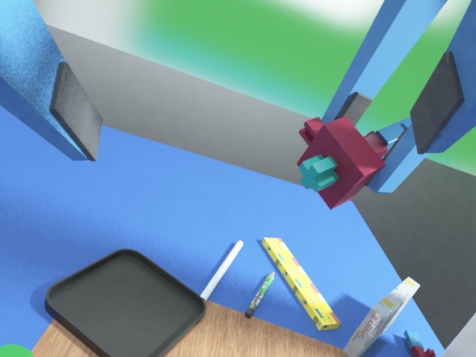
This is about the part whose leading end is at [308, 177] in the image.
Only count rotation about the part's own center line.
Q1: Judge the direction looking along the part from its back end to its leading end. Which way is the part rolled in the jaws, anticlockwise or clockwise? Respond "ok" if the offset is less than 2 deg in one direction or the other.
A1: Anticlockwise

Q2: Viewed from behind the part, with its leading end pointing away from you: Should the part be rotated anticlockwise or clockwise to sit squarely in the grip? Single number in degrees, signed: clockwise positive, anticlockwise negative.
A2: 16

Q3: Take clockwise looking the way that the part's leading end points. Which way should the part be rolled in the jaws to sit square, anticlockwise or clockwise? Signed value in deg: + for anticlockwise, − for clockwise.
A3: -16

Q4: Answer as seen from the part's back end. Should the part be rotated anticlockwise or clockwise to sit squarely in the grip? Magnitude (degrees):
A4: 16 deg clockwise
